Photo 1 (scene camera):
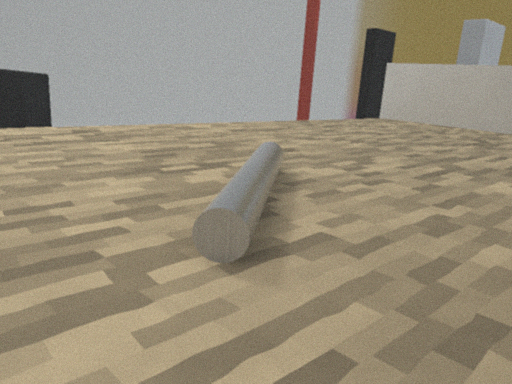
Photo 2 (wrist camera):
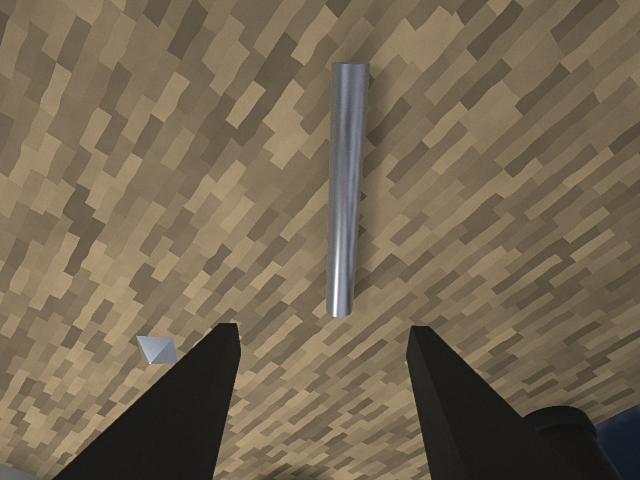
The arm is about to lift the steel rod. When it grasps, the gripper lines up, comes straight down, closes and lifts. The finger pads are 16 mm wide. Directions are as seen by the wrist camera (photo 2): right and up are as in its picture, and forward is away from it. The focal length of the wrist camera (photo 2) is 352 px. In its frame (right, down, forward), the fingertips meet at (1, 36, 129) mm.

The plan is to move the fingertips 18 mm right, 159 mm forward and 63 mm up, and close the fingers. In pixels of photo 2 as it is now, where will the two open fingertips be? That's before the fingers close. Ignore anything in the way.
(305, 206) and (381, 207)

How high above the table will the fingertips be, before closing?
8 mm

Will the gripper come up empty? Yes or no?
No
